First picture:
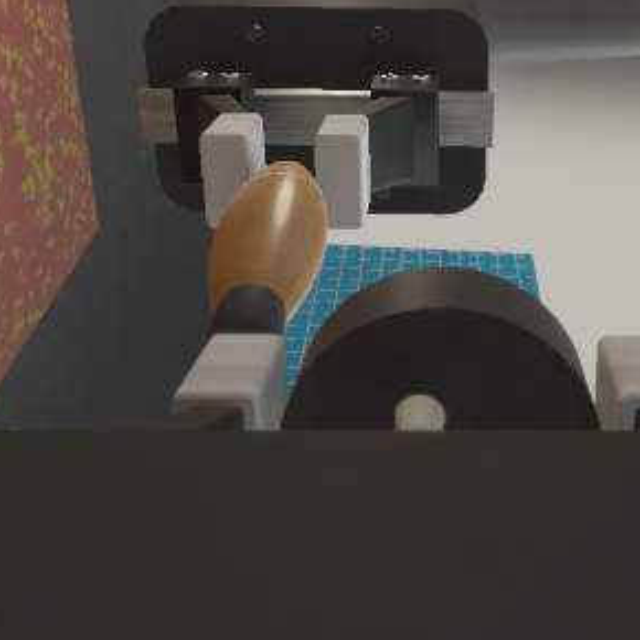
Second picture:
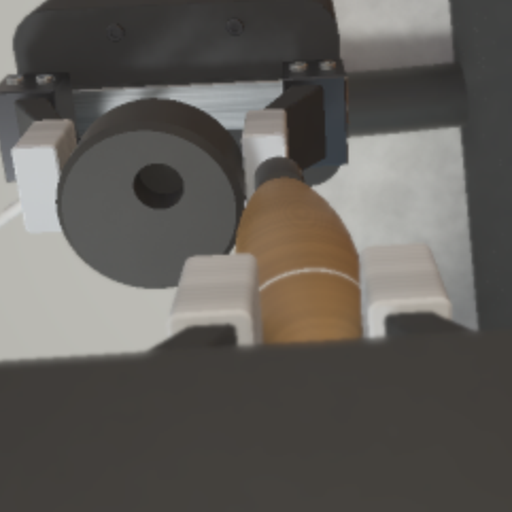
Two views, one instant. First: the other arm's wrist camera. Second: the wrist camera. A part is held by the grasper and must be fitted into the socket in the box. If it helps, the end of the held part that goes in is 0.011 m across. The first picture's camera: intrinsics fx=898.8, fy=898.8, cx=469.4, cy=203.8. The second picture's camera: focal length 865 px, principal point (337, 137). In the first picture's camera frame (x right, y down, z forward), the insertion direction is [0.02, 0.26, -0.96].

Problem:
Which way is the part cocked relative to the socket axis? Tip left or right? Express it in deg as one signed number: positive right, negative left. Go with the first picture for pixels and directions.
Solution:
7
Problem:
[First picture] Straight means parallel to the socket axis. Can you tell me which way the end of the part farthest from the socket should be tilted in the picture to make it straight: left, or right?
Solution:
Right
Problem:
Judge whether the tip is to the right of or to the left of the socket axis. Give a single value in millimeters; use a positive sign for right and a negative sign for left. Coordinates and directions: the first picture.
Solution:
-25.6
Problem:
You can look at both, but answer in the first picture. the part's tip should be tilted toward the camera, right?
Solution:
yes
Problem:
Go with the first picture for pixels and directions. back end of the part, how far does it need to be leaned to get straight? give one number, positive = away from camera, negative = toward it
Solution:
+4°
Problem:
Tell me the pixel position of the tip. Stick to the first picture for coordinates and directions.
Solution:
(243, 351)
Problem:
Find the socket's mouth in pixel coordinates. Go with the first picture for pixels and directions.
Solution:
(424, 360)
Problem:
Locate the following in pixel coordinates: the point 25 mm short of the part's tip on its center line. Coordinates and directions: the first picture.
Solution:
(261, 277)
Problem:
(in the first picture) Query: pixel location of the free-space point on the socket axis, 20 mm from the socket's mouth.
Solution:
(427, 308)
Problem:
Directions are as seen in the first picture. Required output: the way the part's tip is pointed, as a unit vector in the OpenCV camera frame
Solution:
[0.11, 0.36, -0.93]
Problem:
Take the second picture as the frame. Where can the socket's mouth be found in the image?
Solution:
(158, 186)
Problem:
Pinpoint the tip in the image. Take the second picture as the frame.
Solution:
(278, 179)
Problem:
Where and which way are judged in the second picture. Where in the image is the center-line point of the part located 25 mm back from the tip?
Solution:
(287, 219)
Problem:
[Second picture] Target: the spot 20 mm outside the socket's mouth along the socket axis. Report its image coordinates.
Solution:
(144, 228)
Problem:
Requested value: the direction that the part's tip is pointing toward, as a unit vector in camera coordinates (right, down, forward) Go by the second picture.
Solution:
[-0.14, -0.26, 0.95]
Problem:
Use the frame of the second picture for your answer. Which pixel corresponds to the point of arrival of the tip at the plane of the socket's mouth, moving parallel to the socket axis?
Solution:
(278, 177)
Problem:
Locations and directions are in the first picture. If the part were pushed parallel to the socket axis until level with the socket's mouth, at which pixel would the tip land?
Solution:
(241, 354)
